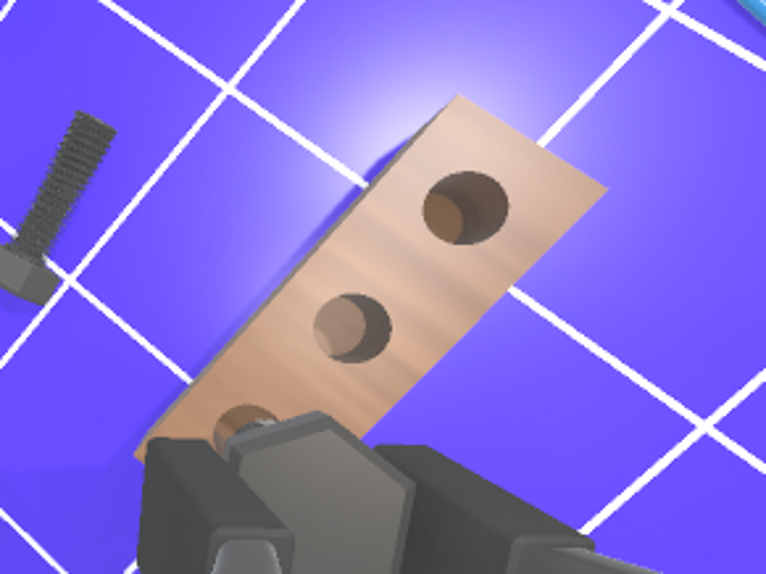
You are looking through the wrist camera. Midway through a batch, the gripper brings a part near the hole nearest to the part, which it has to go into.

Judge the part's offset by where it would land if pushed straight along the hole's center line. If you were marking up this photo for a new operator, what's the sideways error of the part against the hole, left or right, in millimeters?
Right, 2 mm
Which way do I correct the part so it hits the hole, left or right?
left
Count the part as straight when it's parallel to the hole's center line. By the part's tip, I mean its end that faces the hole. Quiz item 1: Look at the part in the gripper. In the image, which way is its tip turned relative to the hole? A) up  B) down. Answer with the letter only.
B
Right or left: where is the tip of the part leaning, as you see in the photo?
left
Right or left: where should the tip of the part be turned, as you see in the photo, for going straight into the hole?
right
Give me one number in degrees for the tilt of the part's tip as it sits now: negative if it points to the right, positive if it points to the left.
+3°
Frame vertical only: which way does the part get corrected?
Toward the bottom
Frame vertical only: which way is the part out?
Toward the top
